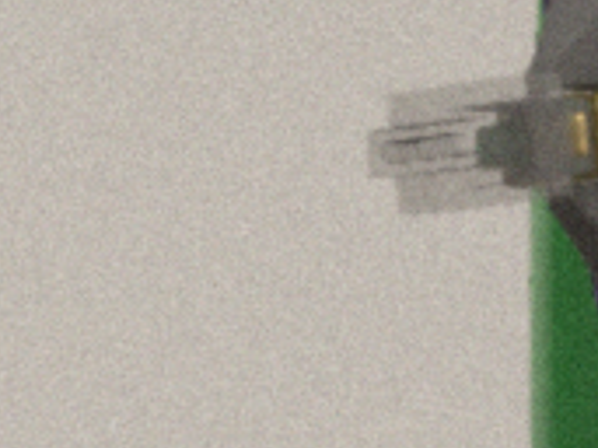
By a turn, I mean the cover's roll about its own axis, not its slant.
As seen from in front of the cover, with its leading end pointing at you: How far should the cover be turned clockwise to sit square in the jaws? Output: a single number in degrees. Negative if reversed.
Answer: -5
